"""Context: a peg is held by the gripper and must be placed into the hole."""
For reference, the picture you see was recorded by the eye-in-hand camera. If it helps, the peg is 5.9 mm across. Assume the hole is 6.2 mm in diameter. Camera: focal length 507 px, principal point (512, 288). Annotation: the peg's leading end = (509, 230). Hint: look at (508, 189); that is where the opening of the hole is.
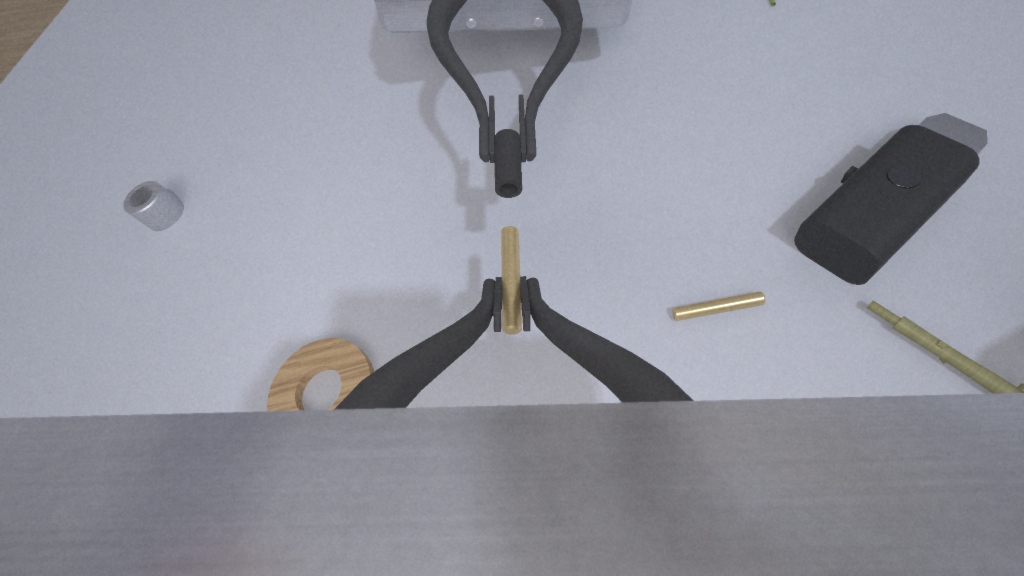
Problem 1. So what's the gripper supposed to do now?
It's lined up and straight, so push it straight in.
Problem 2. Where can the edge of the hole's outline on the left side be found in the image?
(499, 189)
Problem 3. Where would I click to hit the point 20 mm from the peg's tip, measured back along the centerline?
(511, 283)
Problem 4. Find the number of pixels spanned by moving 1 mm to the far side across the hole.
1.9
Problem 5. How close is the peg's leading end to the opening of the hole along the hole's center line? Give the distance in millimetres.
17.1 mm
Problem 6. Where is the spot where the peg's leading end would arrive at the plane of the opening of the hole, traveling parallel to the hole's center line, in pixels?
(508, 189)
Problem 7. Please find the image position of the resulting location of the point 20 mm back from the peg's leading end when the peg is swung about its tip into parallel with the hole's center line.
(511, 283)
